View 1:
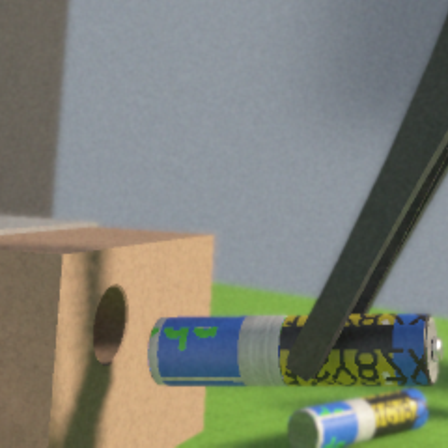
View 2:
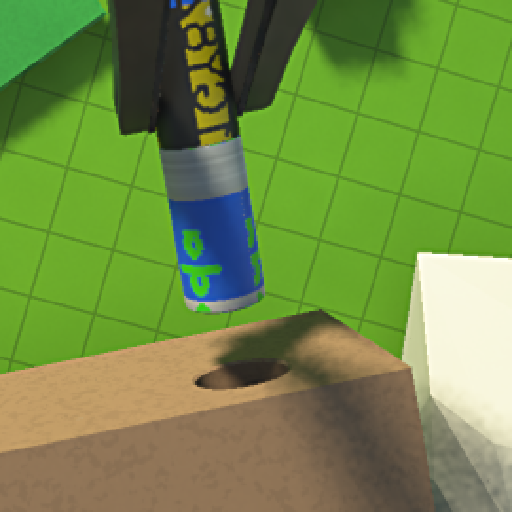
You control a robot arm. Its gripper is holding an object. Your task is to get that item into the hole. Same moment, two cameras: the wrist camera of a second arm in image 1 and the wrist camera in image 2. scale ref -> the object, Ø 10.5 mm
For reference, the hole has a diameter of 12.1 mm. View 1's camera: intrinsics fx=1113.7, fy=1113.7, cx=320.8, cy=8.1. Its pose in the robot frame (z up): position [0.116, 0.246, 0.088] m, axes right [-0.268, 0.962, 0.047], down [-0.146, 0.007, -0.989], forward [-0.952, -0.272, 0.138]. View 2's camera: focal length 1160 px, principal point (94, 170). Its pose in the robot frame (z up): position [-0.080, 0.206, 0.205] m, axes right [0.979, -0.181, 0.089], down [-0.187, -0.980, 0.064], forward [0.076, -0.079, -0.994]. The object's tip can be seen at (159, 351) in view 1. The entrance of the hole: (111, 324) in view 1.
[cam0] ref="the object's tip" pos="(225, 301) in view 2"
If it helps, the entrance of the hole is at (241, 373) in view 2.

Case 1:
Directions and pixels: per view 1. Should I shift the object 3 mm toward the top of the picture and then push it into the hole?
Not yet. Tilt the object's back end 5 deg toward the bottom of the picture, pivoting on its leading end. Then make that move, and slide it straight in.
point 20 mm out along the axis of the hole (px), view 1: (227, 335)
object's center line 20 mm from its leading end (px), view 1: (279, 350)
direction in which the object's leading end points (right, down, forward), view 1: [-0.96, 0.08, 0.25]
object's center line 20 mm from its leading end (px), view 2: (201, 152)
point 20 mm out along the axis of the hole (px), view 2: (214, 220)
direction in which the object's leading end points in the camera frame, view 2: [0.18, 0.97, 0.17]
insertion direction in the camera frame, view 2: [0.18, 0.98, 0.08]
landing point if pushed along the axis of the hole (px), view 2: (237, 366)
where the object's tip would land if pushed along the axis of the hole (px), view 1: (109, 346)
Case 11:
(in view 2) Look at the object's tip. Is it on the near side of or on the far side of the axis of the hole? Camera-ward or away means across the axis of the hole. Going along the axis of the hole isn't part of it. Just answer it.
far side
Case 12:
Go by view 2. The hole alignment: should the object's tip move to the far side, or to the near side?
near side
